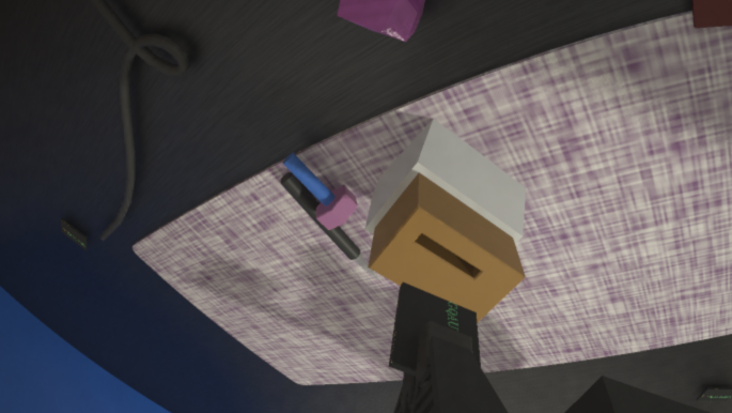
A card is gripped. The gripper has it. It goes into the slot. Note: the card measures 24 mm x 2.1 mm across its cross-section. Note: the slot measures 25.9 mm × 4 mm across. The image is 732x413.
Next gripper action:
Tilt the card's rear end 3° right and 2° away from the camera, pivoting on its leading end. Turn it 10° clockwise, as seen from its rear end. Move the card 4.1 mm right and 2.7 mm away from the camera. Then guide it straight in.
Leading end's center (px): (438, 299)
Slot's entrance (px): (448, 257)
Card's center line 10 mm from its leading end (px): (438, 321)
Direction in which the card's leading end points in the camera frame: [-0.05, -0.51, 0.86]
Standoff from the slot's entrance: 25.4 mm
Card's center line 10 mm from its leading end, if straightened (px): (439, 322)
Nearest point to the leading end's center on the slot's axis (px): (453, 305)
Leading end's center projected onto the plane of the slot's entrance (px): (436, 251)
